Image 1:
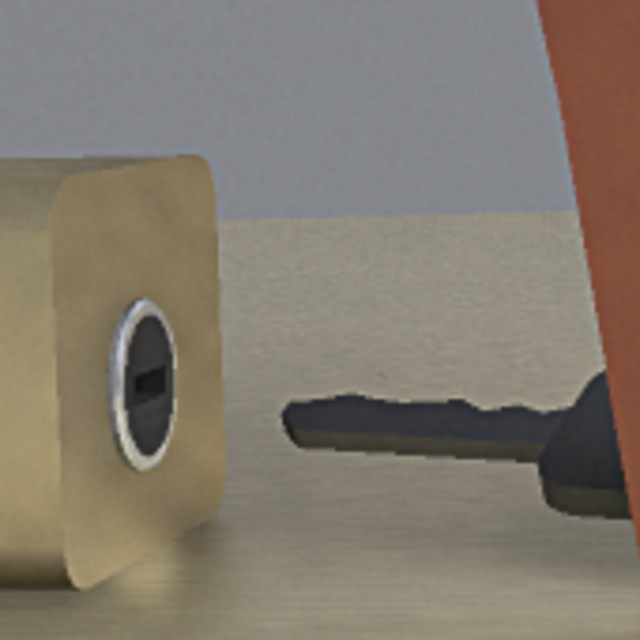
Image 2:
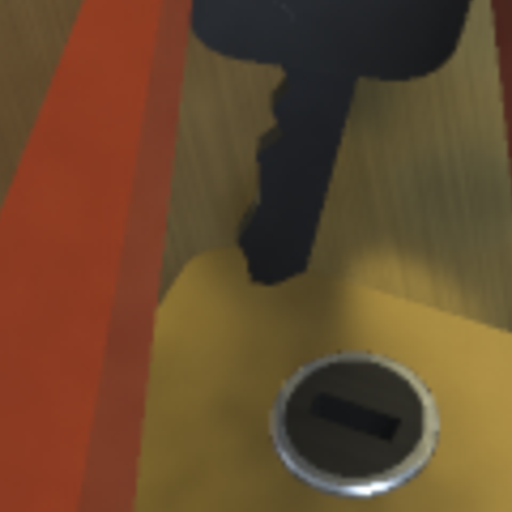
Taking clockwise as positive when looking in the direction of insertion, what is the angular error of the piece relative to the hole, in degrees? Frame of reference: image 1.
-23°

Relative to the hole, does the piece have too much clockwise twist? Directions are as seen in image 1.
No.

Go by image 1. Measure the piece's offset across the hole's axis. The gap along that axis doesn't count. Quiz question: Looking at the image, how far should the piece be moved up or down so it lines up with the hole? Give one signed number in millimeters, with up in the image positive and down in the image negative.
+3.2 mm

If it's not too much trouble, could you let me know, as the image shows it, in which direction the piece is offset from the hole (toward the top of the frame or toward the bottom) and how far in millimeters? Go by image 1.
Toward the bottom of the frame, 3.2 mm

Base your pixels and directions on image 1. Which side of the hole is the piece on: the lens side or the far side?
the far side

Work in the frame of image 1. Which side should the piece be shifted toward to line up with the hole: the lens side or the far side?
the lens side

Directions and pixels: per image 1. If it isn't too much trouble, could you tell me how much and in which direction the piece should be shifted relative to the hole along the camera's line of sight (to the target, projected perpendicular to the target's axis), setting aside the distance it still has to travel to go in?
13.2 mm toward the camera

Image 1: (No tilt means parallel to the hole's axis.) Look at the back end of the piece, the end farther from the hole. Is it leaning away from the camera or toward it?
Toward it

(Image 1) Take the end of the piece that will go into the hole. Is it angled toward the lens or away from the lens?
Away from the lens

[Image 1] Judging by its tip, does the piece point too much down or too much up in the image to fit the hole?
up

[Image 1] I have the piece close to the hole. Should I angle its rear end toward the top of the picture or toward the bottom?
Top

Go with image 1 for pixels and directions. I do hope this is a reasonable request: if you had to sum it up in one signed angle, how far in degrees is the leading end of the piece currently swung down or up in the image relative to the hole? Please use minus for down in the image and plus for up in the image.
+3°
